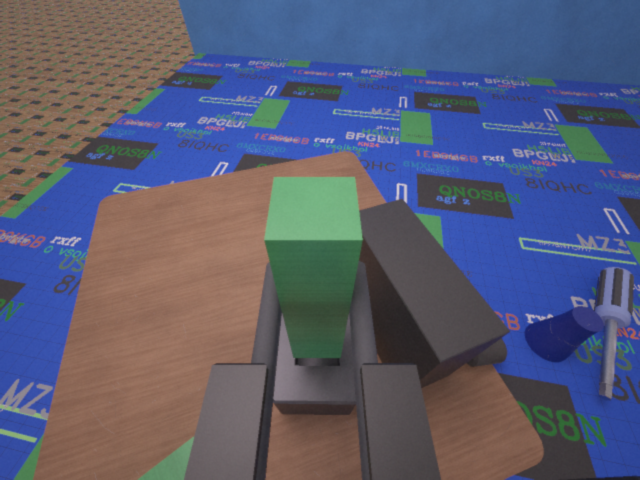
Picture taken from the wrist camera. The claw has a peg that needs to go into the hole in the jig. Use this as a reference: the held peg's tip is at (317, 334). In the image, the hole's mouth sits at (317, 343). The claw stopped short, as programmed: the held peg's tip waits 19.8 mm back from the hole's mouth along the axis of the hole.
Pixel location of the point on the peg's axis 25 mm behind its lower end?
(316, 318)
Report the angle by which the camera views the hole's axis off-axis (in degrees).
19
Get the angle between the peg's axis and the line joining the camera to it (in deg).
20
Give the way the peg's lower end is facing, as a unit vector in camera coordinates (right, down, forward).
[0.00, 0.62, 0.78]
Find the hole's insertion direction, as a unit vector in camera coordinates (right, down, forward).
[0.00, 0.62, 0.78]
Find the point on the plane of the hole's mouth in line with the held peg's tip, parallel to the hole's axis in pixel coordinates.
(317, 344)
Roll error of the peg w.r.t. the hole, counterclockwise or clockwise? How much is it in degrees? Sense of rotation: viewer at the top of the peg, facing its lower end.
1 degree counterclockwise
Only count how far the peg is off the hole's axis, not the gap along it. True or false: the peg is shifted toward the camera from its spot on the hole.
True
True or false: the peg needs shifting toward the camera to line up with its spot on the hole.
False
